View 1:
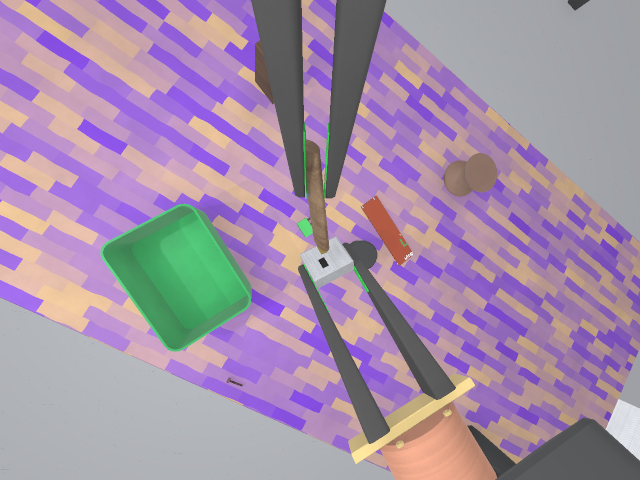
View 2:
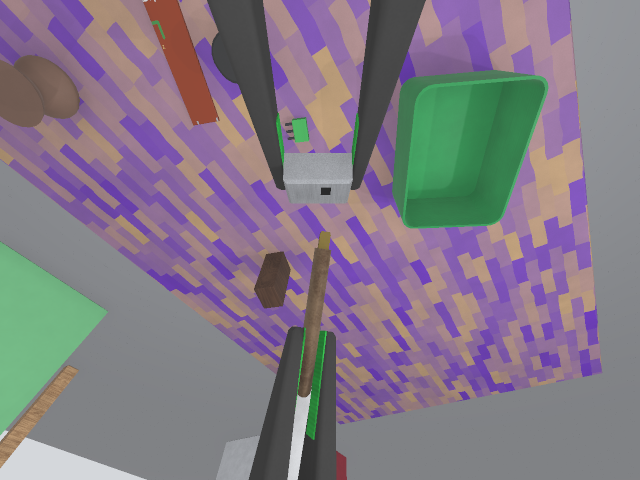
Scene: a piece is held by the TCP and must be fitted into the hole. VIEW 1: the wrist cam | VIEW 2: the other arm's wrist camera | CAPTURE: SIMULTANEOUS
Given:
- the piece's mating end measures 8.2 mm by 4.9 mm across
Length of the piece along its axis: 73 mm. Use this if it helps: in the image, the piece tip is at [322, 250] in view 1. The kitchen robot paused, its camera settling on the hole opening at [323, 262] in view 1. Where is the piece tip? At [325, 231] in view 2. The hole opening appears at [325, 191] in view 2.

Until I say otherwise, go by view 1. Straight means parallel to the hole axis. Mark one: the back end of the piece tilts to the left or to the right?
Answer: right
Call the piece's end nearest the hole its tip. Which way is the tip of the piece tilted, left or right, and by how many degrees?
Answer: Left, 4 degrees
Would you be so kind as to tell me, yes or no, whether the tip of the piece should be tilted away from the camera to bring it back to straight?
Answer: Yes
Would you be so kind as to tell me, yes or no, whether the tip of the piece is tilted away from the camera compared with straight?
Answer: No
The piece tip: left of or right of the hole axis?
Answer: right
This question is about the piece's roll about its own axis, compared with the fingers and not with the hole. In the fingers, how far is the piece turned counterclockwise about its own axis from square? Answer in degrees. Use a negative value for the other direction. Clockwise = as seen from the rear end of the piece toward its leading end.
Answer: 22
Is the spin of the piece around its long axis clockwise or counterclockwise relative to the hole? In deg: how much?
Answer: clockwise, 4°
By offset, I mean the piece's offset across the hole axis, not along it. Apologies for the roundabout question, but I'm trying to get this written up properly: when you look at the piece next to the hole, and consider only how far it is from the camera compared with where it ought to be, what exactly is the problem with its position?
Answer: It's too close to the camera
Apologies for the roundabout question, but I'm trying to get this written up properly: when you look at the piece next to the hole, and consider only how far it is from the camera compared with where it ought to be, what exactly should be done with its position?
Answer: Move it farther from the camera
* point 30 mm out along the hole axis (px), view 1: [318, 241]
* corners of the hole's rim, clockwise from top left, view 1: [317, 260], [323, 257], [329, 265], [323, 268]
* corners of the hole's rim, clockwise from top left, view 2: [320, 187], [331, 187], [330, 195], [320, 195]
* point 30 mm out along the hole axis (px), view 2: [326, 248]
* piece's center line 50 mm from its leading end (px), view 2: [310, 336]
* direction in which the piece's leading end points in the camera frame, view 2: [0.14, -0.99, 0.03]
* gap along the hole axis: 23 mm
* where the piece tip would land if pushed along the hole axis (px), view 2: [325, 188]
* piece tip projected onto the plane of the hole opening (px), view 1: [325, 265]
